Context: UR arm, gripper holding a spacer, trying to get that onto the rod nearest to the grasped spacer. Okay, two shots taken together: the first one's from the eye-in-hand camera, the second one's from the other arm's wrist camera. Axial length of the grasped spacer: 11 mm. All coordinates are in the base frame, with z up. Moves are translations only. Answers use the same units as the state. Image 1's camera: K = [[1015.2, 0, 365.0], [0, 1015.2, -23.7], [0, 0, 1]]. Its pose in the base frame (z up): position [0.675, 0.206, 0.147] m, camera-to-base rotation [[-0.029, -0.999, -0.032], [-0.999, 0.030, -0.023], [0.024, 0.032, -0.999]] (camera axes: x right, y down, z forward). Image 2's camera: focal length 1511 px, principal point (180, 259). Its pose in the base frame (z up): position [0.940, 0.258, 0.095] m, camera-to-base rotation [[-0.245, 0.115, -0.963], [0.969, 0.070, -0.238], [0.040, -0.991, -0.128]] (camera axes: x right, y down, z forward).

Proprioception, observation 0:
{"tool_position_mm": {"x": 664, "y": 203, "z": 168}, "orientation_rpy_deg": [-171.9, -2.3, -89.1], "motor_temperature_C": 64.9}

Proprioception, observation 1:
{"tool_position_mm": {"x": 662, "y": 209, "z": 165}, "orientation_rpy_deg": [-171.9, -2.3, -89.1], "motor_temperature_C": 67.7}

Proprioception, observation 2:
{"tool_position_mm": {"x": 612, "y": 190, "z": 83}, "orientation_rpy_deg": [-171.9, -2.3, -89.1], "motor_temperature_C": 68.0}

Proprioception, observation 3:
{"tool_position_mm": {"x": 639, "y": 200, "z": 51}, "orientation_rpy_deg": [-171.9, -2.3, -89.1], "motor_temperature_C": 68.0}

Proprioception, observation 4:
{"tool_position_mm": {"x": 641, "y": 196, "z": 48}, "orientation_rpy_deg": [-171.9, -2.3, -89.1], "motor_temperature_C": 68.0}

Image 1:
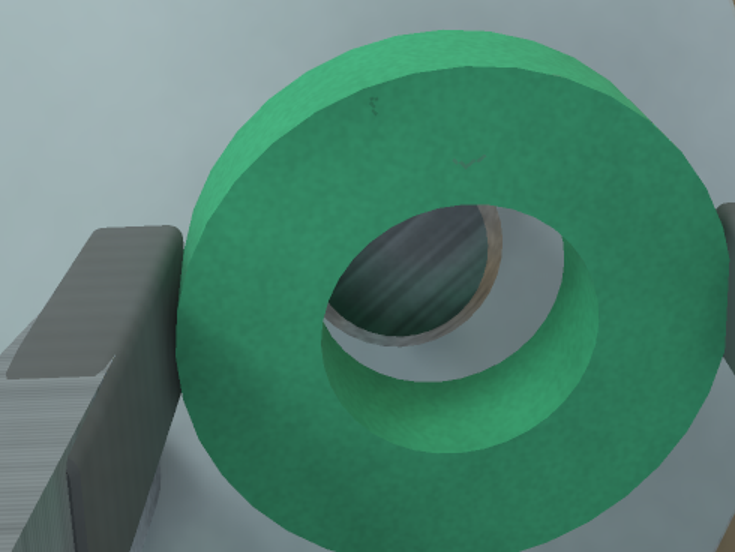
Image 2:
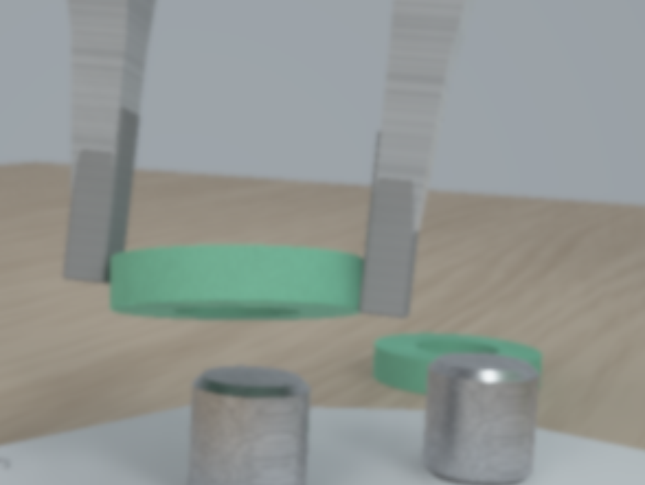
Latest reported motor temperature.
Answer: 68.0 C
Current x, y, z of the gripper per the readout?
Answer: {"x": 641, "y": 196, "z": 48}
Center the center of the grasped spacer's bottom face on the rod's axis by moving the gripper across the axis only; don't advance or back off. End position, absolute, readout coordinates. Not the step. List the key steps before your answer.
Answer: Now at {"x": 641, "y": 196, "z": 48}
Move by {"x": -2, "y": 3, "z": 0}
x: 641 - 2 = 639
y: 196 + 3 = 199
z: 48 + 0 = 48
Answer: {"x": 639, "y": 199, "z": 48}
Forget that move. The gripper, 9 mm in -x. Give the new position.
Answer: {"x": 632, "y": 196, "z": 48}
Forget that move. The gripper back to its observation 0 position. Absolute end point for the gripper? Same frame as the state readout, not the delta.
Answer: {"x": 664, "y": 203, "z": 168}
